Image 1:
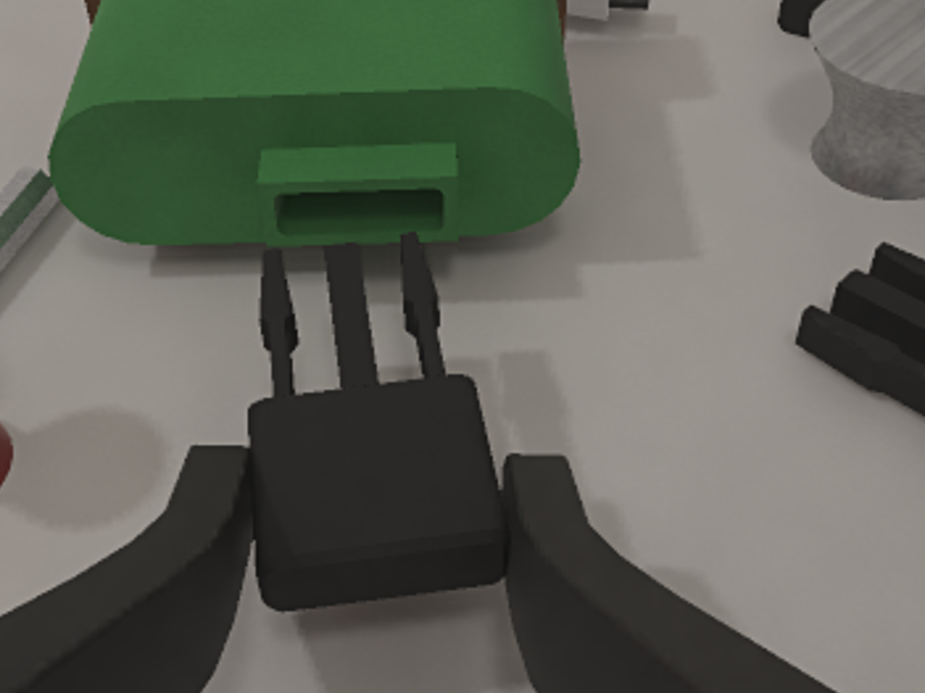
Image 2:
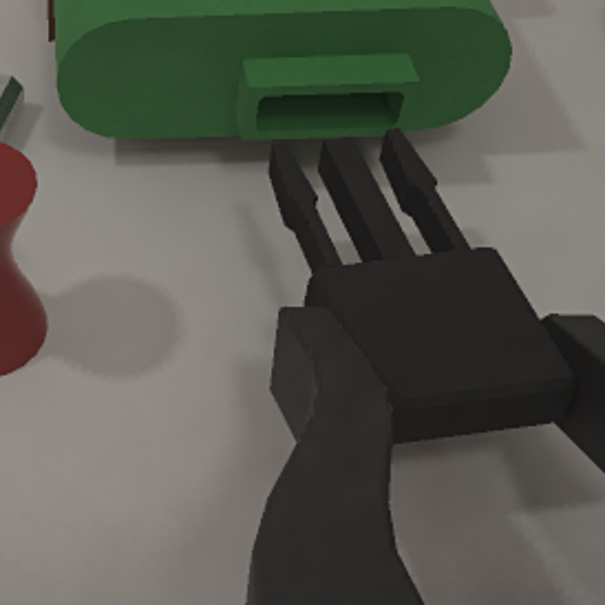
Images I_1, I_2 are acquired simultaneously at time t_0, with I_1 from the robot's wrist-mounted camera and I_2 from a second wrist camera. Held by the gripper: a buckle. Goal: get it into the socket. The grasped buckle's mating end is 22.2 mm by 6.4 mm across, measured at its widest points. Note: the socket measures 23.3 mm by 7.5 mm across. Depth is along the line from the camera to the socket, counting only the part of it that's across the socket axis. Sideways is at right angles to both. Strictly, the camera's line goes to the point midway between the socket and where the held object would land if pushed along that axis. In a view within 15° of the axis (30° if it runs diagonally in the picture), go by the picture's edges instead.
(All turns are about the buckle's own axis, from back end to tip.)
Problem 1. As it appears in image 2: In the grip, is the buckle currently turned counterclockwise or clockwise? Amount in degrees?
5 deg counterclockwise
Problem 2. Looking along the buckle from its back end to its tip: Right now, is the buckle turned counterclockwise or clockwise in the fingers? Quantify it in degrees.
5 deg counterclockwise
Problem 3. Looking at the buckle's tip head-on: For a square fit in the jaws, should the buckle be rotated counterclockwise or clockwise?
Counterclockwise
